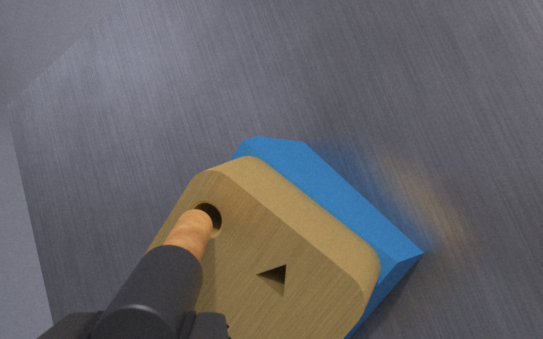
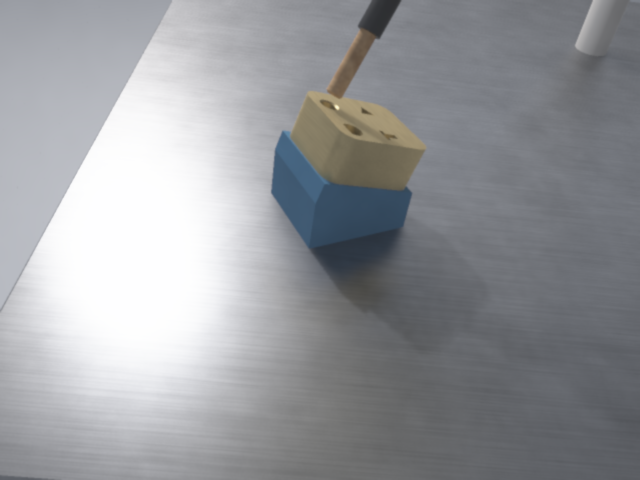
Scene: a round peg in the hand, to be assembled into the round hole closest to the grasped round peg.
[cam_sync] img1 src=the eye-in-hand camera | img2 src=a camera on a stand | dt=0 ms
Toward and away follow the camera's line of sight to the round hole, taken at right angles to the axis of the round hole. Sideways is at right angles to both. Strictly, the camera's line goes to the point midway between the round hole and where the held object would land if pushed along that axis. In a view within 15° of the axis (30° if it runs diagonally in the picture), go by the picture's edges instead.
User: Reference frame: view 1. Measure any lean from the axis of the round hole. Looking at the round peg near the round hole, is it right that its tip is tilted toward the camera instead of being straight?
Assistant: No
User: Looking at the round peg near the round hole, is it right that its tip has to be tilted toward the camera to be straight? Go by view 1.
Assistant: Yes
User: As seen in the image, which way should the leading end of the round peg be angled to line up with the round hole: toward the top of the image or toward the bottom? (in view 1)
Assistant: bottom
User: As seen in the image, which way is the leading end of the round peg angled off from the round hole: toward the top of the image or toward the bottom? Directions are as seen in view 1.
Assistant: top
